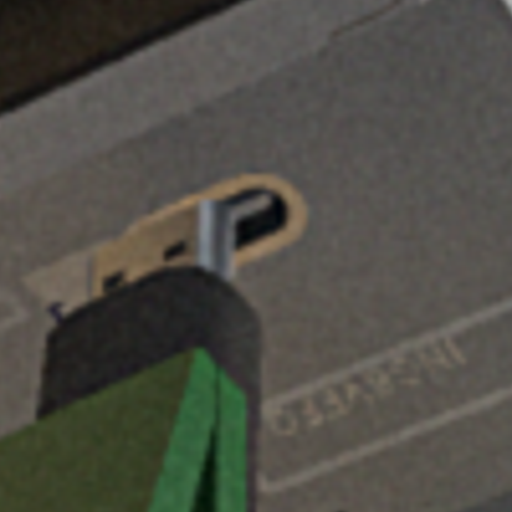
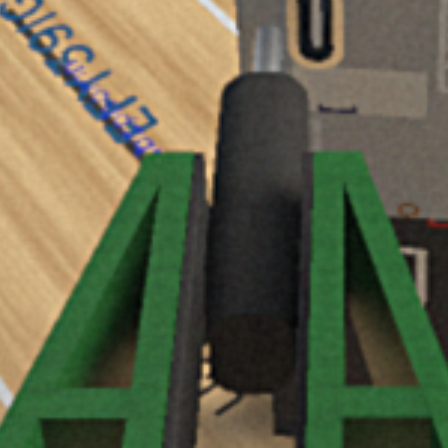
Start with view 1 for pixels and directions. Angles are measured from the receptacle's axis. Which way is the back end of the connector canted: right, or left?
It's canted right.
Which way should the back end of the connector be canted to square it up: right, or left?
It should be canted left.
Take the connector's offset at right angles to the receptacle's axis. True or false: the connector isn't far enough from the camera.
True
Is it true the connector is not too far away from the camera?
Yes
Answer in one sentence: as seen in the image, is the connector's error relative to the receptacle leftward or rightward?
Its error is leftward.
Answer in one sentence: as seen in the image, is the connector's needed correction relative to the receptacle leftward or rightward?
Its needed correction is rightward.
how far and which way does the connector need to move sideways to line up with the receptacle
2.5 mm right
